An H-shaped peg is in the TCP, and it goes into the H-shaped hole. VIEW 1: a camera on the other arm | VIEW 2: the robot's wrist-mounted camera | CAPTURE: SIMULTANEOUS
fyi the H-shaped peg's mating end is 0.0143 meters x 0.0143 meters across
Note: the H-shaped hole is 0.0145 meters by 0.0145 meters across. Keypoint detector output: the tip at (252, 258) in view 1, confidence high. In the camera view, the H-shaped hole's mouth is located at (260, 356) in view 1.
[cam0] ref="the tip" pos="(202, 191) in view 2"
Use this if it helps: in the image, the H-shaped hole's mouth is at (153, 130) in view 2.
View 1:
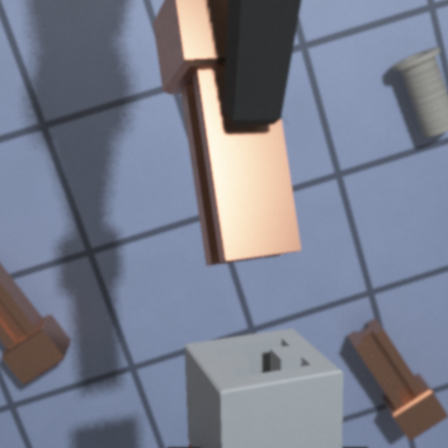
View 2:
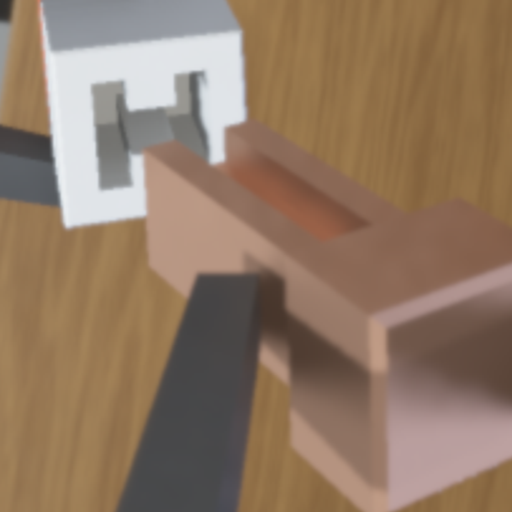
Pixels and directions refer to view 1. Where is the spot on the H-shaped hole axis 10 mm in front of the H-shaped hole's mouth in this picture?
(259, 306)
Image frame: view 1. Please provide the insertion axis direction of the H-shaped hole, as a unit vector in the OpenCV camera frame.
[0.01, 0.96, 0.27]
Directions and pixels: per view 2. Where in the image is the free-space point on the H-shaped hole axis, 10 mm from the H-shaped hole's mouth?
(164, 164)
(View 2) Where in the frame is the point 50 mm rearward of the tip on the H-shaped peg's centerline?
(468, 386)
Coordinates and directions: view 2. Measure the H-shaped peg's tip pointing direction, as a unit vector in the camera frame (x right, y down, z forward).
[-0.58, -0.22, 0.79]
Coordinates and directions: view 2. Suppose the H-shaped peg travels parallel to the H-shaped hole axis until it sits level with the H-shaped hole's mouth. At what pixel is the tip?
(179, 125)
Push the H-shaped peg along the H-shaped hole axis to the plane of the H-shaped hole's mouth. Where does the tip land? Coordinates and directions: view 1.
(253, 350)
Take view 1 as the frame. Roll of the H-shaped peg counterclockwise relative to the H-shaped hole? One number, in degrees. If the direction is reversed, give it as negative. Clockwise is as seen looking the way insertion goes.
-1
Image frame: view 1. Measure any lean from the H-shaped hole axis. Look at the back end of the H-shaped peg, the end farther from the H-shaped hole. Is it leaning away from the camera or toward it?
Away
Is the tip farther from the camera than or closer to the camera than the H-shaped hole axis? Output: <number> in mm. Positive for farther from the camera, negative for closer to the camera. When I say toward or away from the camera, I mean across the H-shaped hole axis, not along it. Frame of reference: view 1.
+3
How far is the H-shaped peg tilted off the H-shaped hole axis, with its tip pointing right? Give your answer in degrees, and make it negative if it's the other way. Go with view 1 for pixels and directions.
+8
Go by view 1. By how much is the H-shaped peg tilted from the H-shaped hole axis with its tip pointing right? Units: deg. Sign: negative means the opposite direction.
+8
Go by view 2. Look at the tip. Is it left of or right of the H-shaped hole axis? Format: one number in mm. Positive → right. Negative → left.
+3
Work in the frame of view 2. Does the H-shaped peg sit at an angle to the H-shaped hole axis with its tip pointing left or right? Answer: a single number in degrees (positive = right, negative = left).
-19
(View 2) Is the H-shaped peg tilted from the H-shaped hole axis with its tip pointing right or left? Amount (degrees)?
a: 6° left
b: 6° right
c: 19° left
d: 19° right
c
